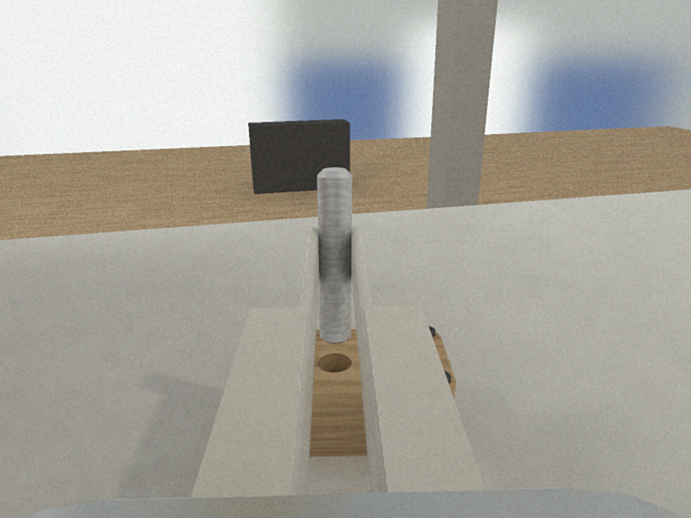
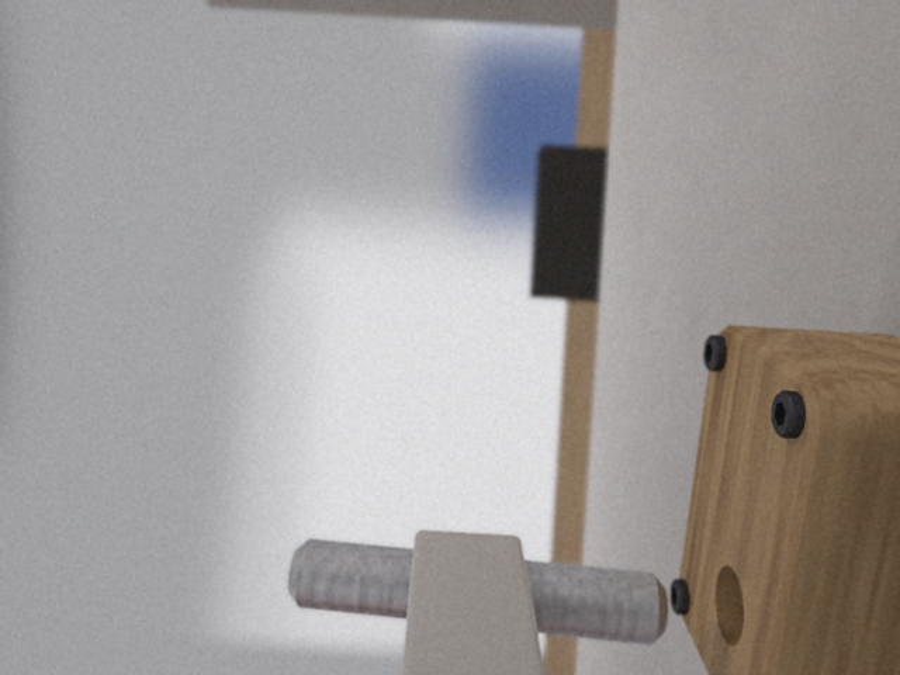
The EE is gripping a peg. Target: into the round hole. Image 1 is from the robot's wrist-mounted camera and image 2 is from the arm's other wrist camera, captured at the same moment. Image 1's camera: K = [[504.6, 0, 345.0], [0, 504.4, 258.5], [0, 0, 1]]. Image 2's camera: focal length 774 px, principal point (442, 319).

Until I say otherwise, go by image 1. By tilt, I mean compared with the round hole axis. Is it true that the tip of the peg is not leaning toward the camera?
No

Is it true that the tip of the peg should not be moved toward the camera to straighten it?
Yes

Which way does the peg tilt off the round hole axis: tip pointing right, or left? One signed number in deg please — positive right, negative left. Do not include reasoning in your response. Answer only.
-1

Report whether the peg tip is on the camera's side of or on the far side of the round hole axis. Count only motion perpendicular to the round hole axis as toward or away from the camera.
camera's side

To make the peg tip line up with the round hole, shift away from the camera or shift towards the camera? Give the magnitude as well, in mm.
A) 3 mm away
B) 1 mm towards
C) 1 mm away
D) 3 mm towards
A

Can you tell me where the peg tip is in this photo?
(335, 339)

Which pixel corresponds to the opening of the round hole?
(334, 362)

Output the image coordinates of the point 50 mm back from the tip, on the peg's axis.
(334, 201)

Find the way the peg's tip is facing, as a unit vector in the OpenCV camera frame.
[0.00, 0.95, 0.33]

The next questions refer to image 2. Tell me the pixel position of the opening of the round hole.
(728, 605)

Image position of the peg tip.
(662, 609)

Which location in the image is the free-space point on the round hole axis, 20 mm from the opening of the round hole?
(607, 598)

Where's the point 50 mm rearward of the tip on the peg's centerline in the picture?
(355, 577)

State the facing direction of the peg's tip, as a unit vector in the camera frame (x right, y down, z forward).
[0.99, 0.08, -0.06]

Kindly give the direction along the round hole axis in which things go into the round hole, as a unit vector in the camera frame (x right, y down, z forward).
[1.00, 0.06, 0.00]

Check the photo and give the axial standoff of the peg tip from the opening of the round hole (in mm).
12 mm

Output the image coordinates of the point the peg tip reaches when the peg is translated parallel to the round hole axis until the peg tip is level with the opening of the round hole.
(735, 613)

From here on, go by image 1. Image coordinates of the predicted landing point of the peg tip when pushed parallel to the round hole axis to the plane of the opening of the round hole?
(335, 367)

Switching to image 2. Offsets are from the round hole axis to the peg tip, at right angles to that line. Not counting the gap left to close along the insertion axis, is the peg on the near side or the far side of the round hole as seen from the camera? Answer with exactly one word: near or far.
near

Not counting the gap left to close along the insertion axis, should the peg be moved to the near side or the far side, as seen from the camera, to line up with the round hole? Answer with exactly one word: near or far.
far
